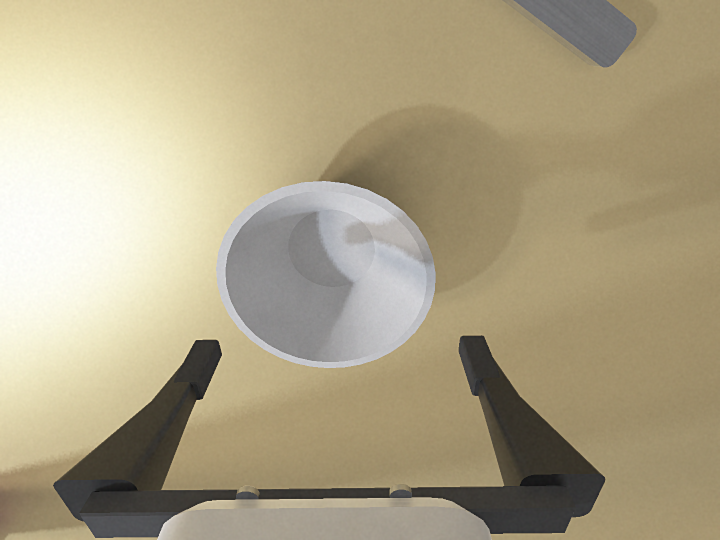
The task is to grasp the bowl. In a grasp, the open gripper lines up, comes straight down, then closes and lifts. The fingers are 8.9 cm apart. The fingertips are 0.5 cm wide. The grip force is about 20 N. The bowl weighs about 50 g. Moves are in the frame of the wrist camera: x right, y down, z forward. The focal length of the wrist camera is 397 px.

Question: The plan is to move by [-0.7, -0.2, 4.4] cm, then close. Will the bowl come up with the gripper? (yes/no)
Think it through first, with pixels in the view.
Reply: Open fingertips: [239, 324] and [422, 321]
Their height above the table: 1.5 cm
Way in: clear.
The fingers overlap it by 2.1 cm from their tips.
They meet a corner or a slope.
That's too steep for friction to hold.
Answer: no
